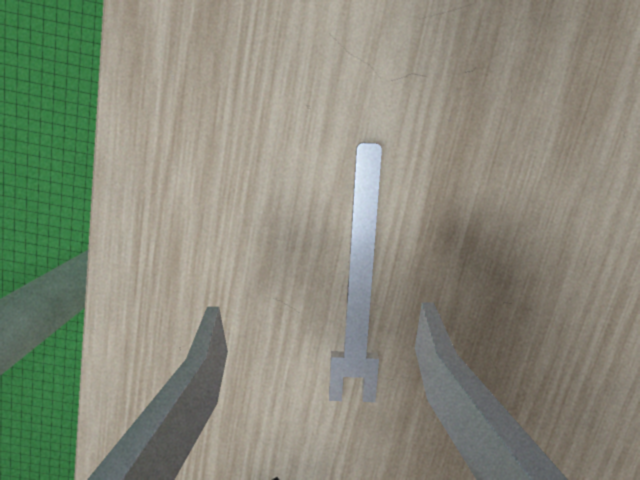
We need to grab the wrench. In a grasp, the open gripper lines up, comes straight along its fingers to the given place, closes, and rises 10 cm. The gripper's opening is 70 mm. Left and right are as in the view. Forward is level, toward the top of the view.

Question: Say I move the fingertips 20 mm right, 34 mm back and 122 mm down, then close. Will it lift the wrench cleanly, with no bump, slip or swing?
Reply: Yes
